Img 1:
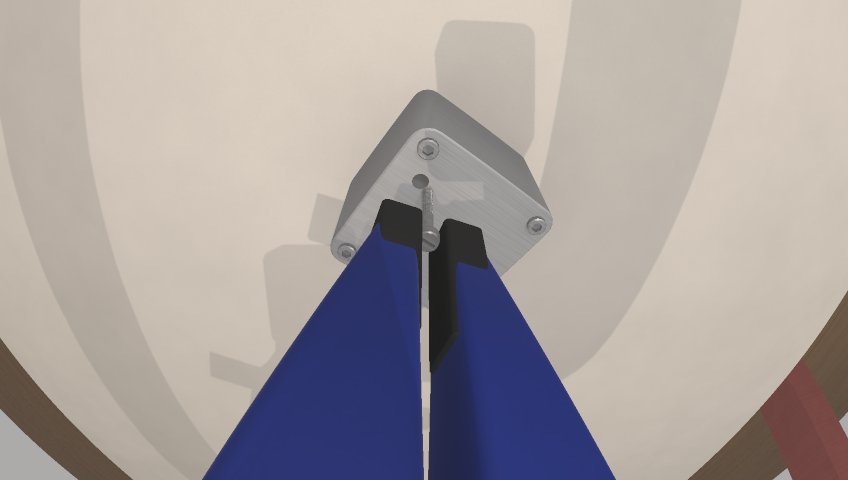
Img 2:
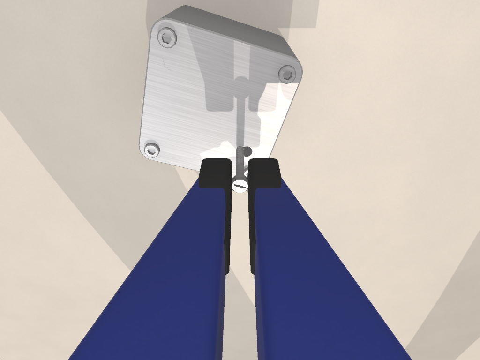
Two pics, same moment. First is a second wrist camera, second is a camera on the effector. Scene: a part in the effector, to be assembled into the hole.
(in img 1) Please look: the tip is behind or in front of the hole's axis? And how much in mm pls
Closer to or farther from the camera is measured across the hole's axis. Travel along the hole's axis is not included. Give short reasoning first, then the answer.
Img 1: tip at (427, 191), hole at (420, 181)
Img 2: tip at (239, 149), hole at (246, 151)
Let g be the gap along the axis, d the offset away from img 1's camera, and s the offset to the right in img 1
s ≈ 1.8 mm
In img 1 it looks 2.6 mm out along the axis: 0.46 g + 0.89 d - 0.02 s = 2.6
In img 2 it looks -0.9 mm out along the axis: 0.5 g - 0.83 d + 0.26 s = -0.9
Solving: g = 1.2 mm, d = 2.4 mm
Answer: Behind, 2.4 mm
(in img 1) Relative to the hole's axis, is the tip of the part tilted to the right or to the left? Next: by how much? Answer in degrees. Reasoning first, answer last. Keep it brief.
Tip at (427, 191)
20 mm back along its center line: (427, 232)
If it were straight, that would be at (427, 232)
The difference has a component of 0.0 px to the right
At about 4.33 px/mm, that's 0.0 / 4.33 = 0.0 mm
Its tail end leans asin(0.0 / 20) = 0° that way
Answer: 0 deg
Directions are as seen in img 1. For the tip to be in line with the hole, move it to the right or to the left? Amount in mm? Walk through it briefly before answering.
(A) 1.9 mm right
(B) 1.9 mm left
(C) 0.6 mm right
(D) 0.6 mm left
Tip at (427, 191), hole at (420, 181)
Gap along the axis ≈ 1.1 mm
Pushed straight in, it lands at (427, 189)
Its miss has a component of 6.8 px to the right
Scale that way ≈ 3.67 px/mm
Offset = 6.8 / 3.67 = 1.9 mm
Answer: B
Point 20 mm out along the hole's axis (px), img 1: (419, 221)
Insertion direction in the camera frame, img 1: [0.00, -0.58, 0.81]
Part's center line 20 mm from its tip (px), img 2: (239, 179)
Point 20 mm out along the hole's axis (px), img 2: (247, 181)
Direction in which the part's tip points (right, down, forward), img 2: [0.00, -0.58, 0.82]
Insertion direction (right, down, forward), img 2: [0.00, -0.58, 0.82]
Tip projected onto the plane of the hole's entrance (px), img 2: (239, 147)
